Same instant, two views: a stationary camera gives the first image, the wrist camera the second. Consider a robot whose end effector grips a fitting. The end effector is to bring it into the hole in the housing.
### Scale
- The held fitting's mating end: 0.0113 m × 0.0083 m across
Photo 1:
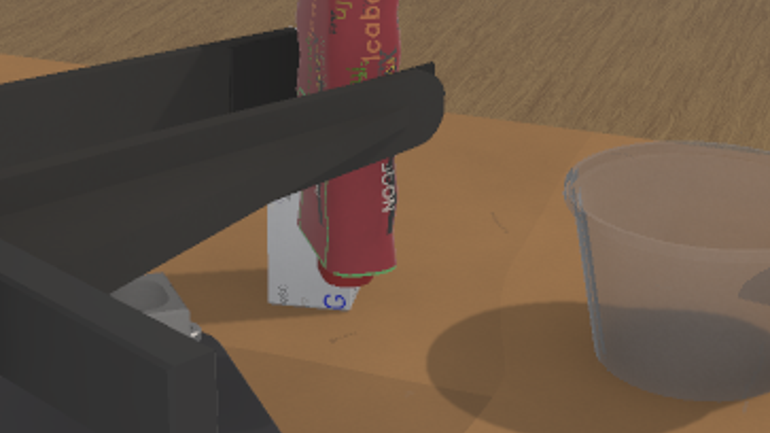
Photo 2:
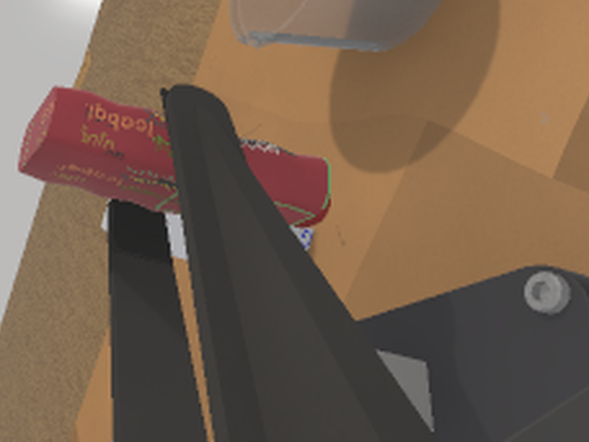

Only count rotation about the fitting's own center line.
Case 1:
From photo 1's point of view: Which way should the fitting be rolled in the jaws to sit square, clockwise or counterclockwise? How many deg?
28° counterclockwise

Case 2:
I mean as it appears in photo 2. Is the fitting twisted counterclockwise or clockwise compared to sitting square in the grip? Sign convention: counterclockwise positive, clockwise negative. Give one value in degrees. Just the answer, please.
-28

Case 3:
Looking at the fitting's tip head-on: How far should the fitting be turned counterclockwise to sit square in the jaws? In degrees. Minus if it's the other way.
-28

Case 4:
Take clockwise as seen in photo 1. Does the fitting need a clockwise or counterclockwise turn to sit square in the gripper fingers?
counterclockwise
